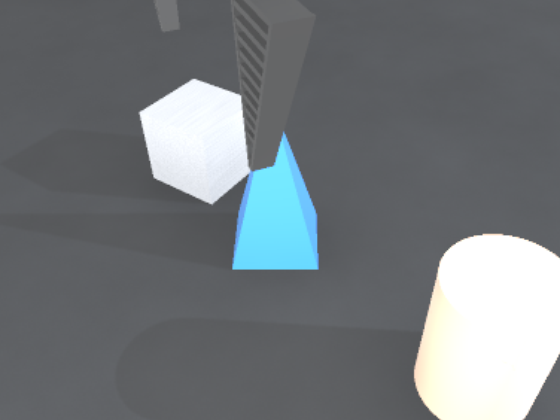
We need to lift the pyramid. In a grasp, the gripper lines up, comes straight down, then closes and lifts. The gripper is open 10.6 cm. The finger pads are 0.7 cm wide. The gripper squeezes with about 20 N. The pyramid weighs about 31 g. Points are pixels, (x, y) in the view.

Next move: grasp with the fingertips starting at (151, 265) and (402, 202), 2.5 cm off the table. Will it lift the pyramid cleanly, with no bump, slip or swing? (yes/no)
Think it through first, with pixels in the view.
Way in: clear.
Between the pads: nothing. They close 0.3 cm to the side of it.
Answer: no
